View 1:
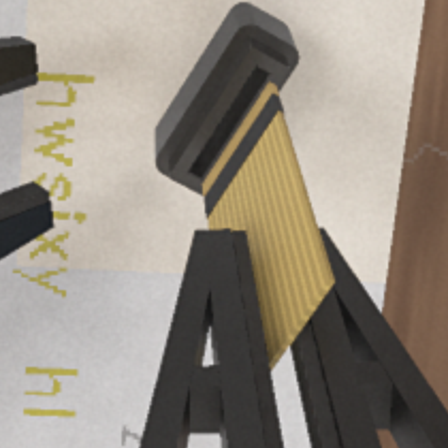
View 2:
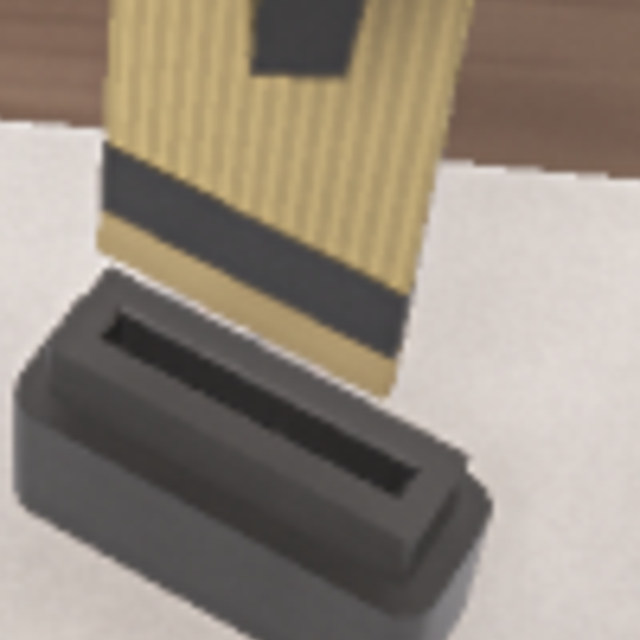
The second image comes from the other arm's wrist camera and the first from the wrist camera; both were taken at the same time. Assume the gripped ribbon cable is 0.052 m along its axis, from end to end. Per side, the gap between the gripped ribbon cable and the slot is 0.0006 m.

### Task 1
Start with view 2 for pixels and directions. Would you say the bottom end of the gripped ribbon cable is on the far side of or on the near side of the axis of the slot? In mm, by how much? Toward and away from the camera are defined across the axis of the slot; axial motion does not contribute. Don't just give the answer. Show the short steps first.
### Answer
View 2: tip at x=242, y=318, slot at x=256, y=399
View 1: tip at x=238, y=135, slot at x=228, y=124
Let g be the gap along the axis, d the offset away from view 2's camera, and s the offset to the right in view 2
s ≈ -1.4 mm
In view 2 it looks 4.4 mm out along the axis: 0.55 g + 0.83 d + 0.01 s = 4.4
In view 1 it looks 1.1 mm across the axis (right is positive): 0.95 d - 0.3 s = 1.1
Solving: g = 6.9 mm, d = 0.7 mm
So: Far side, 0.7 mm

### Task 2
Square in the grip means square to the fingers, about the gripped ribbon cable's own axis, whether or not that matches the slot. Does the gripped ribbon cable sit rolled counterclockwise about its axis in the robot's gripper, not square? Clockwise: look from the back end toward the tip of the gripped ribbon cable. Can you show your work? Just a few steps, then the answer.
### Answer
Across its tip, its midline runs from x=101, y=244 to x=389, y=395
Square in the fingers, that would run from x=76, y=312 to x=409, y=324
So it's rolled about 31° clockwise
So: No

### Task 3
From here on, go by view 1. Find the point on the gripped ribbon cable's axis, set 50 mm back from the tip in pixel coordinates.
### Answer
x=279, y=339

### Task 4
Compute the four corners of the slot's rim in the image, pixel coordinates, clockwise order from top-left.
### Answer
x=257, y=67, x=270, y=74, x=201, y=179, x=188, y=172

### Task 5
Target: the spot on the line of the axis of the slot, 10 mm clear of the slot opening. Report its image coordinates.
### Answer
x=234, y=153

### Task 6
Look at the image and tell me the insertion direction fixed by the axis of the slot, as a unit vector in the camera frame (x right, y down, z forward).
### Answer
[-0.04, -0.28, 0.96]

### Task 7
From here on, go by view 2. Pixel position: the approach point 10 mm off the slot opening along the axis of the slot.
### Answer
x=269, y=300

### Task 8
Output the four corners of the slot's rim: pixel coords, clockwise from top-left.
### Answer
x=121, y=308, x=416, y=466, x=397, y=494, x=101, y=335

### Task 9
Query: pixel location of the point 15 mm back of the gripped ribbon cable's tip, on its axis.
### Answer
x=263, y=153

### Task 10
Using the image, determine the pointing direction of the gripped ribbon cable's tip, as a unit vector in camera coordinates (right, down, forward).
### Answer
[-0.02, 0.62, 0.78]

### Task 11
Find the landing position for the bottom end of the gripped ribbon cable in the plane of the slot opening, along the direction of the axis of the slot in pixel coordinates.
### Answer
x=234, y=386

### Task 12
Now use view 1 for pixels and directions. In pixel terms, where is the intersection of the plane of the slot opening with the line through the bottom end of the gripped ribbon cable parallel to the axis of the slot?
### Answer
x=234, y=116
